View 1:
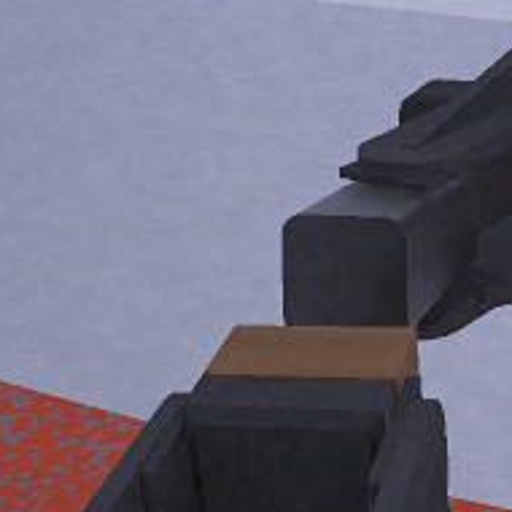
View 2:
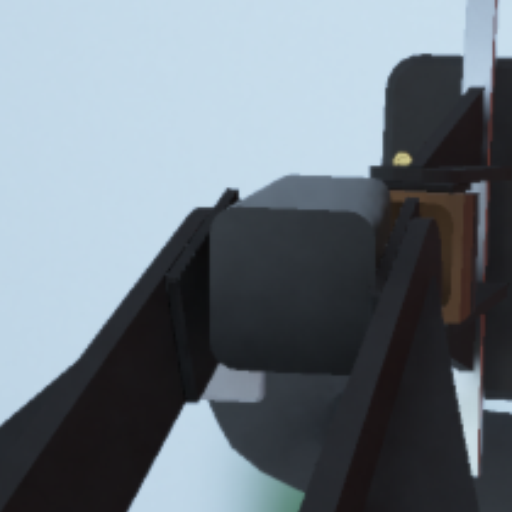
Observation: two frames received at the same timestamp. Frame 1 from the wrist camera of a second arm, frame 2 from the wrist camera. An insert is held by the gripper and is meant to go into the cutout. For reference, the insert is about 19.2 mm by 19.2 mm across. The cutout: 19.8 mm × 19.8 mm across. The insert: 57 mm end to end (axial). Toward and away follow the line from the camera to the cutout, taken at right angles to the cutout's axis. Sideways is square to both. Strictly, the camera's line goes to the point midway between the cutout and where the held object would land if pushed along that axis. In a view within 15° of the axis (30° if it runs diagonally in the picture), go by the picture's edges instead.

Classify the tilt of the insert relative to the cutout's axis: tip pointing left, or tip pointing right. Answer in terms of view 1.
left
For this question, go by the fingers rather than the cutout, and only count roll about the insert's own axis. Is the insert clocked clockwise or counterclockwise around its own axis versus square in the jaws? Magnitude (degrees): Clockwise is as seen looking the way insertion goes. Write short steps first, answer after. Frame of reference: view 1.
Across its tip, its midline runs from (342, 215) to (345, 343)
Square in the fingers, that would run from (343, 215) to (345, 343)
So it's rolled about 0°
=> 0°
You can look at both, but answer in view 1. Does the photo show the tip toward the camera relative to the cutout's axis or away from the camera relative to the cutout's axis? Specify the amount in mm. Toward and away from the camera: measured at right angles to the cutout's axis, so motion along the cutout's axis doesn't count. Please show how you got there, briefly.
Tip at (343, 280), cutout at (332, 409)
Gap along the axis ≈ 31.2 mm
Pushed straight in, it lands at (293, 372)
Its miss has a component of 15.5 px toward the camera
Scale that way ≈ 6.76 px/mm
Offset = 15.5 / 6.76 = 2.3 mm
=> 2.3 mm toward
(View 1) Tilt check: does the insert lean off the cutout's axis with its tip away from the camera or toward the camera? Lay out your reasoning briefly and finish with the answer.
Tip at (343, 280)
50 mm back along its center line: (419, 219)
If it were straight, that would be at (402, 175)
The difference has a component of 30.2 px away from the camera
At about 5.19 px/mm, that's 30.2 / 5.19 = 5.8 mm
Its rear end leans asin(5.8 / 50) = 7° that way, so its tip points toward the camera
=> toward
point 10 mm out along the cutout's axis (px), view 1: (348, 375)
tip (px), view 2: (330, 236)
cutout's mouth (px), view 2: (397, 255)
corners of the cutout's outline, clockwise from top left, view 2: (347, 198), (454, 204), (450, 313), (343, 305)
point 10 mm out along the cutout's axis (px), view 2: (387, 259)
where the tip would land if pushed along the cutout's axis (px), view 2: (370, 228)
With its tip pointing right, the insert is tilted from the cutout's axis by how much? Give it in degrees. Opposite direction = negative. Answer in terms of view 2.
-9
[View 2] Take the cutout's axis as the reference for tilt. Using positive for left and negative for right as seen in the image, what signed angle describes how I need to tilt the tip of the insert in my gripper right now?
-9°
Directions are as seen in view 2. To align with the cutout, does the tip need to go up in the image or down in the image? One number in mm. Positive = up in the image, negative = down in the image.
-4.9
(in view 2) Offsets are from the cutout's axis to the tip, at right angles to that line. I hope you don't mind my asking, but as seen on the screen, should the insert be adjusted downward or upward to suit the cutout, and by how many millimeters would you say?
Downward, 4.9 mm
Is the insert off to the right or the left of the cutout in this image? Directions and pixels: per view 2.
The left
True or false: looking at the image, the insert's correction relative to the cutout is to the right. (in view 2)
True
